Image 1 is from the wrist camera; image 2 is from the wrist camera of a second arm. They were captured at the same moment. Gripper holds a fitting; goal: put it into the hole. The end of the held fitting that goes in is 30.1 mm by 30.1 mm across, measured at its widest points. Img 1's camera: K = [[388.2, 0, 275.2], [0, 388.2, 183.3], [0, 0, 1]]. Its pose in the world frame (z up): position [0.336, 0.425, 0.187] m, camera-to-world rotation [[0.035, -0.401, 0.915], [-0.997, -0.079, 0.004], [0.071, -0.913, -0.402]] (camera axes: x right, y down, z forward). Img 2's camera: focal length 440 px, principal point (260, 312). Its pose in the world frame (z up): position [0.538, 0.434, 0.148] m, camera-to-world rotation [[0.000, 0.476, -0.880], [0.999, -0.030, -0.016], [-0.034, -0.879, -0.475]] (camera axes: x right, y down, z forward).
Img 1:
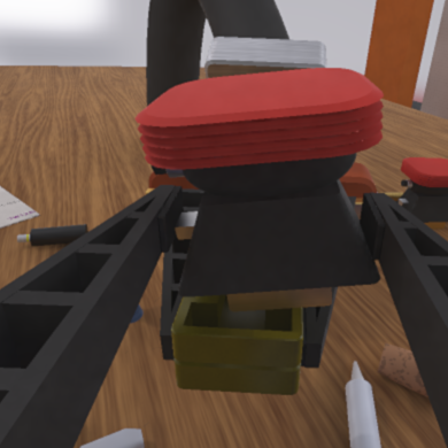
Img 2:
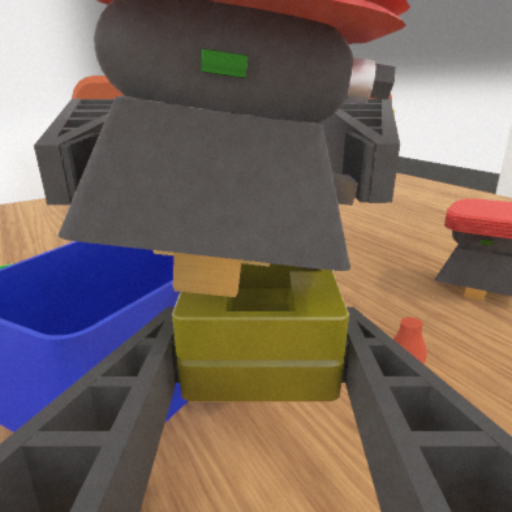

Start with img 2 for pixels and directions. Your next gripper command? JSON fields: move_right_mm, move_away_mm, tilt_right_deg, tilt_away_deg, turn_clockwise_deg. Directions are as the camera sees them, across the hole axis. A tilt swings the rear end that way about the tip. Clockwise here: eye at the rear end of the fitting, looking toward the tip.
{"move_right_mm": 12.1, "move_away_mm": 2.3, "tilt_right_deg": -8, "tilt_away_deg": -1, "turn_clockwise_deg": 1}
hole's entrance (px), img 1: (243, 292)
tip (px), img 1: (280, 277)
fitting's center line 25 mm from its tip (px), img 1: (273, 211)
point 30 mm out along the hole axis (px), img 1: (243, 211)
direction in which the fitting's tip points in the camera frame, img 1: [0.09, 0.90, 0.42]
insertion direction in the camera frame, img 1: [-0.04, 0.92, 0.40]
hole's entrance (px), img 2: (260, 280)
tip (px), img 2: (210, 269)
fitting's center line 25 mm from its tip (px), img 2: (219, 159)
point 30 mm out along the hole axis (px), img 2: (260, 154)
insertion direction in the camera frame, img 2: [0.00, 0.88, 0.48]
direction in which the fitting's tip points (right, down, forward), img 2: [-0.13, 0.89, 0.45]
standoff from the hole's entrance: 4.4 mm
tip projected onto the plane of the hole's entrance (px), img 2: (211, 286)
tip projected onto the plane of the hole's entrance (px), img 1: (280, 288)
